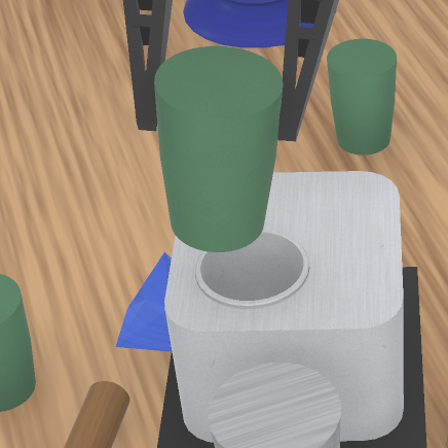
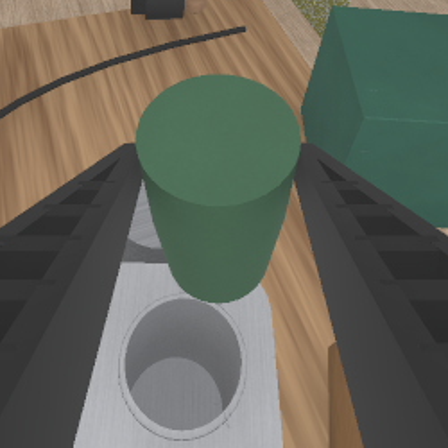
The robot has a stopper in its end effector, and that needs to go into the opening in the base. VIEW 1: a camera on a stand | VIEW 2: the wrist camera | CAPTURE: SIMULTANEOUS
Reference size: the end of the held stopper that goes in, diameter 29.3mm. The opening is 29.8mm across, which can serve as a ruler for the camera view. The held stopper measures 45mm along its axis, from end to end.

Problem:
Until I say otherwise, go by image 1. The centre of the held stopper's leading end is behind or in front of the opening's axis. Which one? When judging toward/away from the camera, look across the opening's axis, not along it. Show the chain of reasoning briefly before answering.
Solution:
Image 1: tip at [217, 221], opening at [252, 265]
Image 2: tip at [218, 250], opening at [183, 358]
Let g be the gap along the axis, d the offset away from image 1's camera, and s the offset to the right in image 1
s ≈ -8.1 mm
In image 1 it looks 12.5 mm out along the axis: 0.75 g + 0.66 d + 0.01 s = 12.5
In image 2 it looks 23.2 mm out along the axis: 0.31 g - 0.91 d - 0.28 s = 23.2
Solving: g = 28.5 mm, d = -13.3 mm
Answer: in front
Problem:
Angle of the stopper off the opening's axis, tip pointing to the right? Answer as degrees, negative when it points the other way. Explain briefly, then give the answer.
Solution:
Tip at [217, 221]
30 mm back along its center line: [218, 129]
If it were straight, that would be at [206, 129]
The difference has a component of 12.3 px to the right
At about 4.02 px/mm, that's 12.3 / 4.02 = 3.1 mm
Its tail end leans asin(3.1 / 30) = 6° that way, so its tip points to the left
Answer: -6
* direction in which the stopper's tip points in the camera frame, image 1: [-0.08, 0.74, 0.66]
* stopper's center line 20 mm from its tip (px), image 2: [218, 204]
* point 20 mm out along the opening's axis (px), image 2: [189, 327]
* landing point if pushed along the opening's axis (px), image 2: [207, 301]
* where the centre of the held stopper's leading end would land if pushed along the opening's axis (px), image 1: [227, 299]
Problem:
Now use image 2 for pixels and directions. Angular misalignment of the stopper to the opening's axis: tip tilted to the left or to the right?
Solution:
right
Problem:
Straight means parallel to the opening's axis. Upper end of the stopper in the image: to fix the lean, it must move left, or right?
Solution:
right
